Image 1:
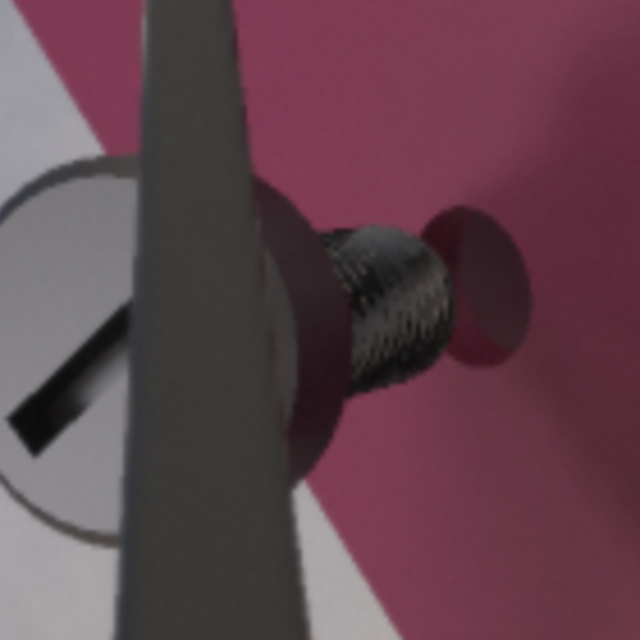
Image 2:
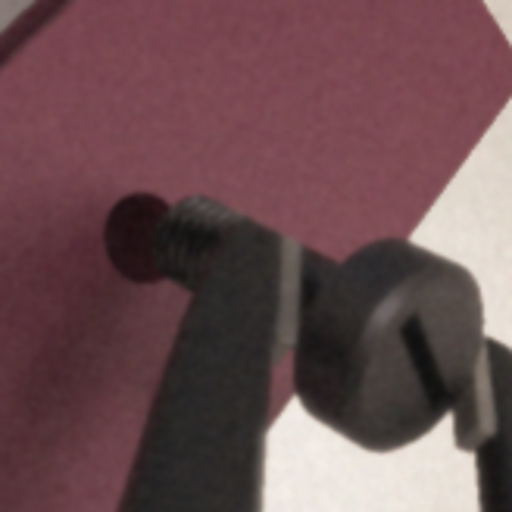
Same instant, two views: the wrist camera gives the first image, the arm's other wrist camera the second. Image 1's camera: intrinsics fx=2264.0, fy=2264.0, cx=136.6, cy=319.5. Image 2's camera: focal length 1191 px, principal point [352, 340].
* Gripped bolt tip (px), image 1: [383, 305]
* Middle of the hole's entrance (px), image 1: [470, 287]
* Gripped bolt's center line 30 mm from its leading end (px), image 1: [147, 348]
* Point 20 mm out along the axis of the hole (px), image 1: [225, 351]
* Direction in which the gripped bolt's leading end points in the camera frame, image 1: [0.48, -0.08, 0.87]
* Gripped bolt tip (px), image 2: [186, 237]
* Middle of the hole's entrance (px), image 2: [145, 238]
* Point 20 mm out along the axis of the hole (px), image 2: [247, 223]
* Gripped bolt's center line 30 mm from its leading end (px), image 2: [392, 346]
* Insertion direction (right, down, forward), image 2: [-0.64, 0.01, 0.77]
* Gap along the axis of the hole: 0.008 m
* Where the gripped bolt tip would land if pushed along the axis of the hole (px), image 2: [149, 242]
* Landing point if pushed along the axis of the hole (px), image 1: [475, 281]
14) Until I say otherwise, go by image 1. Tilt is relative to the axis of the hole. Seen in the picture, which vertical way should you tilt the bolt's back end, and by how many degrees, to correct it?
Down, 2°
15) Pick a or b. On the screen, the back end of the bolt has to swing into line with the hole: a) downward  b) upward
a
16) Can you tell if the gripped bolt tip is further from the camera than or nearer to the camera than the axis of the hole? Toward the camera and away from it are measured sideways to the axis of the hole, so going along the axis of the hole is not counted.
Nearer
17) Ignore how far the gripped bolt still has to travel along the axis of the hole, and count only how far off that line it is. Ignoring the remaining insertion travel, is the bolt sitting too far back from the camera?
No.
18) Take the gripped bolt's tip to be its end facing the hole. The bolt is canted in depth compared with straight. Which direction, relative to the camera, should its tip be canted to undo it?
Toward the camera
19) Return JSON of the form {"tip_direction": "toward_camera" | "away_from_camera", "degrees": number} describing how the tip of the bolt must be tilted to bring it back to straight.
{"tip_direction": "toward_camera", "degrees": 25}
